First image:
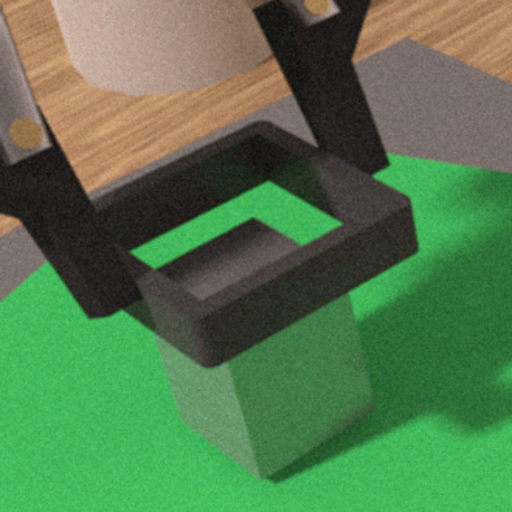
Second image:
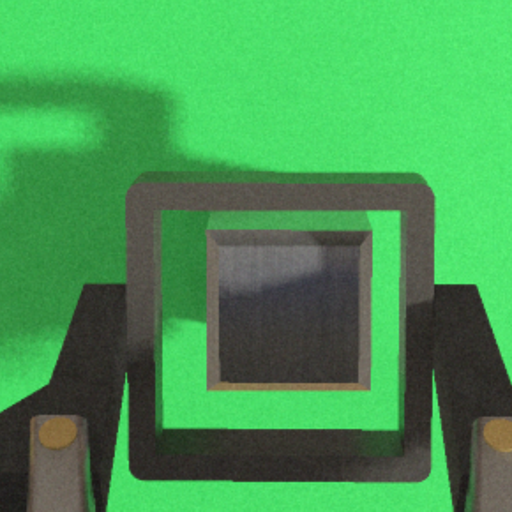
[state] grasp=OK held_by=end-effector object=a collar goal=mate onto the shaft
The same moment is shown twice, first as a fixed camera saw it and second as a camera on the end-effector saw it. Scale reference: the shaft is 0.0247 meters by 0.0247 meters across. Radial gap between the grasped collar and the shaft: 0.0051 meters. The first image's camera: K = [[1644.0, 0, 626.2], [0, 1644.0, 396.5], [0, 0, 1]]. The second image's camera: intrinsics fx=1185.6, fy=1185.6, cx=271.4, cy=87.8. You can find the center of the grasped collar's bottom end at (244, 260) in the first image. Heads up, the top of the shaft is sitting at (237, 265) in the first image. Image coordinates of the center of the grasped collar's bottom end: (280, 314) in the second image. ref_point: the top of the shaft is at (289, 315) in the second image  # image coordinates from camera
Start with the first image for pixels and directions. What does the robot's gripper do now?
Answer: It's lined up and straight, so slide it straight on.
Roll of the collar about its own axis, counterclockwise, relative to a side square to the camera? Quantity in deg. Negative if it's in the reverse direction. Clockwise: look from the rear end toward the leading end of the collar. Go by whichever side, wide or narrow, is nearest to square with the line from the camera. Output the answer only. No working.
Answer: 27
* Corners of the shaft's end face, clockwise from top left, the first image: (150, 271), (252, 217), (324, 260), (220, 318)
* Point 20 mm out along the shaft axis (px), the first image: (209, 161)
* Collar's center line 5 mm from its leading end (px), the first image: (237, 235)
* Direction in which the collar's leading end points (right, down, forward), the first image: [0.06, 0.77, 0.63]
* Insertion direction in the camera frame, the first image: [0.07, 0.77, 0.63]
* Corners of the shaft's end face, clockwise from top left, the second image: (218, 246), (359, 246), (358, 383), (219, 382)
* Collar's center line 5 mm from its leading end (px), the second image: (280, 324)
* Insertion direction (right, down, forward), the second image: [0.01, -0.10, 0.99]
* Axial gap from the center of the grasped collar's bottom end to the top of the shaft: 0.4 mm
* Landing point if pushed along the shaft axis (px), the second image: (280, 313)
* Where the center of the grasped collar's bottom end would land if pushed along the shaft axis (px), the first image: (244, 262)
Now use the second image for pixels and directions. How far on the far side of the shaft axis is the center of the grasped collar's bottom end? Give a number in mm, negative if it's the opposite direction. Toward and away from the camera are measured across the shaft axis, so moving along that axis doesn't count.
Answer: -0.2
